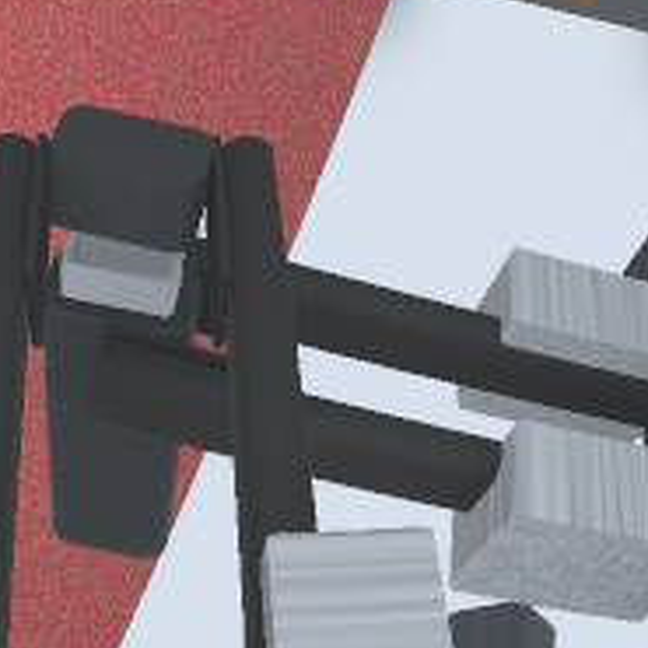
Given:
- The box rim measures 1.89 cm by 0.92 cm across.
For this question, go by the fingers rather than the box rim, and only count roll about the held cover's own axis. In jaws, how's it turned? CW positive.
+13°

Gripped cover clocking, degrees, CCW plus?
-13°

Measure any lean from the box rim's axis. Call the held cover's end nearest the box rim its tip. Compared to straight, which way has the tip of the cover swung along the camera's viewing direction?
Toward the camera

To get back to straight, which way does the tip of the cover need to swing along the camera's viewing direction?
Away from the camera

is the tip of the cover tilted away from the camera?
no

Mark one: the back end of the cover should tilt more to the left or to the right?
left

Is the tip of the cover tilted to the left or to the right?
The tip is tilted to the left.
